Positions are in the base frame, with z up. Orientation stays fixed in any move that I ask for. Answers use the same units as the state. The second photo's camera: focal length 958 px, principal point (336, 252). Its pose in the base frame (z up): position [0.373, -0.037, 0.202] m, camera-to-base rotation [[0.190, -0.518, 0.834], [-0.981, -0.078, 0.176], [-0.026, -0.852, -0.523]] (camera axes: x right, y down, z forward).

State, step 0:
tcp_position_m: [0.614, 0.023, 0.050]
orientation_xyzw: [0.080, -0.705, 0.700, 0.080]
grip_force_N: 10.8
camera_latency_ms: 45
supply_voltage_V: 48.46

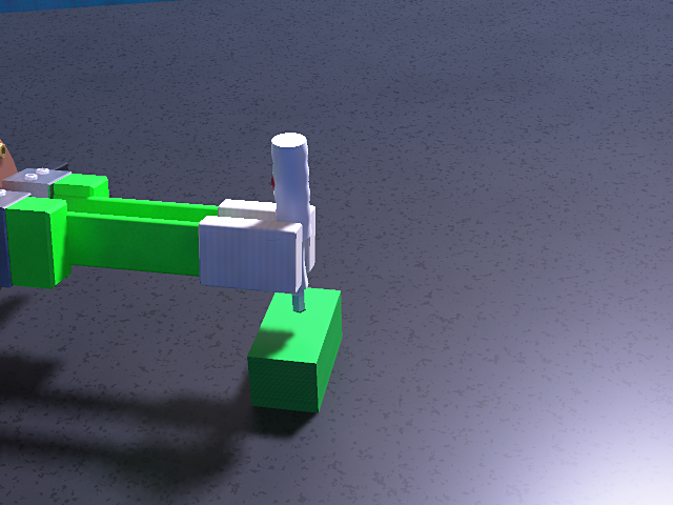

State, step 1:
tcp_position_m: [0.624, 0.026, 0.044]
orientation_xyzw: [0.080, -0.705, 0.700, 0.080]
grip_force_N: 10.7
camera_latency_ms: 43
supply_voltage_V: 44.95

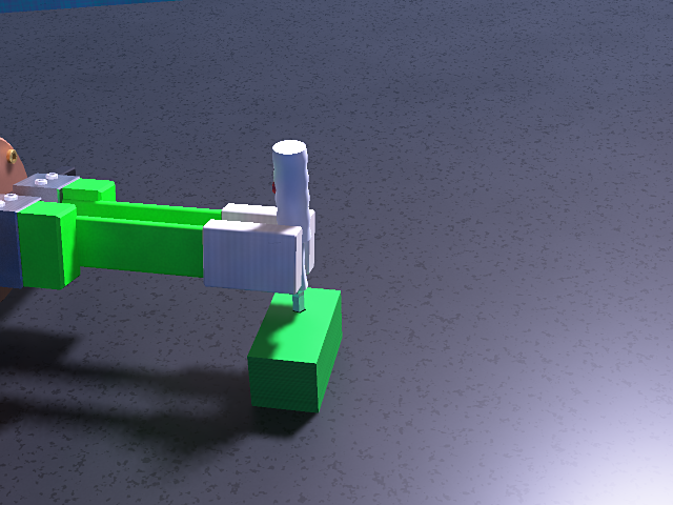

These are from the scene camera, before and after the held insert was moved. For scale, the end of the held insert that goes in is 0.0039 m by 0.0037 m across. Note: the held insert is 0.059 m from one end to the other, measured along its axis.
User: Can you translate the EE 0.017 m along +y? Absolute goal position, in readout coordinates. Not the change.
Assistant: [0.624, 0.043, 0.044]
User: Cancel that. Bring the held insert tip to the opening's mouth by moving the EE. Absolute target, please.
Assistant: [0.624, 0.026, 0.044]
